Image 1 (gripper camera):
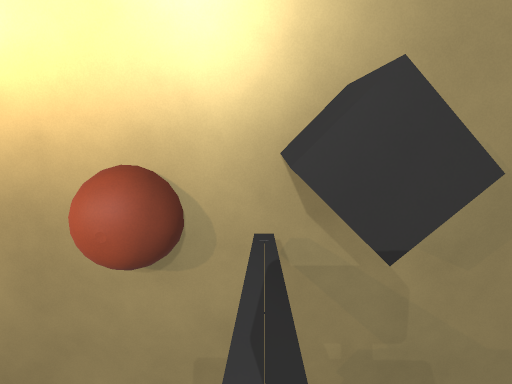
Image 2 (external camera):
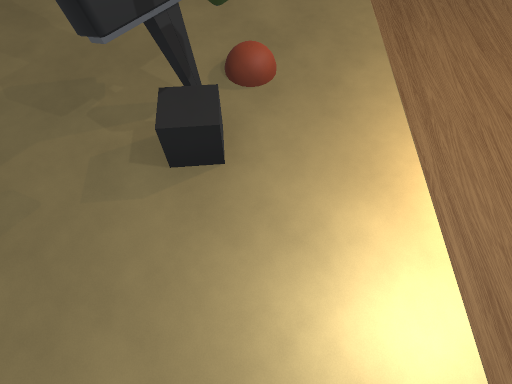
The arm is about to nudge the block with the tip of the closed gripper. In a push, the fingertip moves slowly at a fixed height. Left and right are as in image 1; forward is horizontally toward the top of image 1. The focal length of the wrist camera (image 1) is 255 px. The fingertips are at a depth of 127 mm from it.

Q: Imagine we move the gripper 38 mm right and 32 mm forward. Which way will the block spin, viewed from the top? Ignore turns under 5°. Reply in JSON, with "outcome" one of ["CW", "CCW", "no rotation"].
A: {"outcome": "CCW"}
